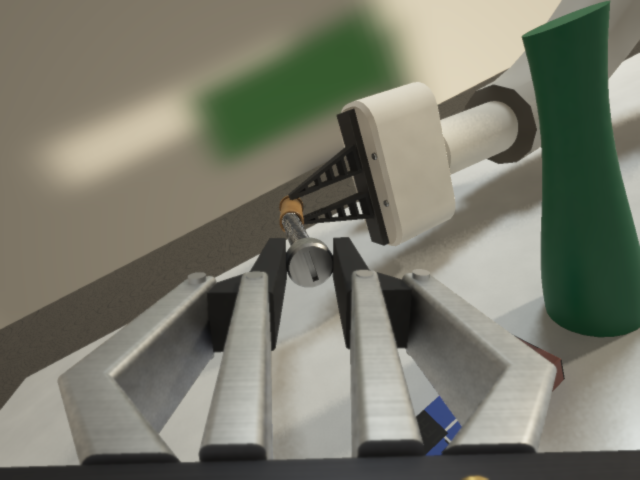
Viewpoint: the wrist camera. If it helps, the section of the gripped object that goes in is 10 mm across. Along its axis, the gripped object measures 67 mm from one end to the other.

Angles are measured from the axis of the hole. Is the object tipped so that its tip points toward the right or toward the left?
Its tip points toward the left.
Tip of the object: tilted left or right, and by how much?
Left by 7°
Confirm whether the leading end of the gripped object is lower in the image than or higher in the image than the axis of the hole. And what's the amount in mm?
2.1 mm higher
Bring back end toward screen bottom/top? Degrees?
Toward screen top, 2°
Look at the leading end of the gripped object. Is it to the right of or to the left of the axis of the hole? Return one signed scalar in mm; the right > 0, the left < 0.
-0.7
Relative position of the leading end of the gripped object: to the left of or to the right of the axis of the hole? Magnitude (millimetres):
0.7 mm left
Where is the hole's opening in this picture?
(291, 222)
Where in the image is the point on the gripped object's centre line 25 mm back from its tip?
(296, 233)
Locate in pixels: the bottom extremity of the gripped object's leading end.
(290, 228)
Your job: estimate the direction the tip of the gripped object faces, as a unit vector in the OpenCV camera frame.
[-0.20, -0.31, 0.93]
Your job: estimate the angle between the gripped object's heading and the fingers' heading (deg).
10
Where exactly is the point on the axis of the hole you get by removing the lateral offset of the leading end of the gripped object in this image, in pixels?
(291, 224)
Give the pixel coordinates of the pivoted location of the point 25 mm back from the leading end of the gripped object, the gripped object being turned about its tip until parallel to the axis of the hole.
(290, 232)
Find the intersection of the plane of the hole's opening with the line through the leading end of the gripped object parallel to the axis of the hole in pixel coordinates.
(290, 219)
